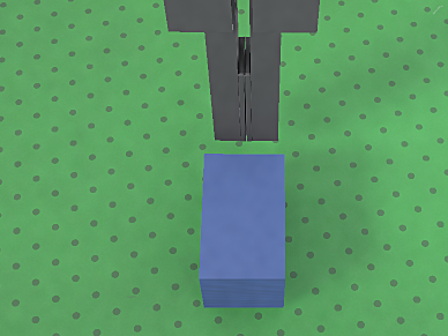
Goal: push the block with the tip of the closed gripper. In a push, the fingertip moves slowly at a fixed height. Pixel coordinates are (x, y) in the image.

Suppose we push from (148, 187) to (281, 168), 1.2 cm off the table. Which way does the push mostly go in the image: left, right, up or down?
right

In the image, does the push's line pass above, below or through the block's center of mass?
Above it

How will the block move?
It slides, and turns clockwise by about 55° (seen from above).
